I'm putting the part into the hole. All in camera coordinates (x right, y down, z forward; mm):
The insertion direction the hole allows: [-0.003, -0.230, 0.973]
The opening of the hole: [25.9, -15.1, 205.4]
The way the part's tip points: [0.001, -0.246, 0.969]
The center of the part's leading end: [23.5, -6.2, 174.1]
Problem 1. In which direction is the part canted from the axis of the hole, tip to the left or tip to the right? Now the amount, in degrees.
0°

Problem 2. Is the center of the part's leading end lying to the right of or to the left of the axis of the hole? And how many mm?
Left, 2.5 mm

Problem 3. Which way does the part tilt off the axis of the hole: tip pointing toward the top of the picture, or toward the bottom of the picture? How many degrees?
Up, 1°

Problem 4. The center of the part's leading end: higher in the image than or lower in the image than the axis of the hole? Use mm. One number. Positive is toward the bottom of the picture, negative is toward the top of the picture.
1.5
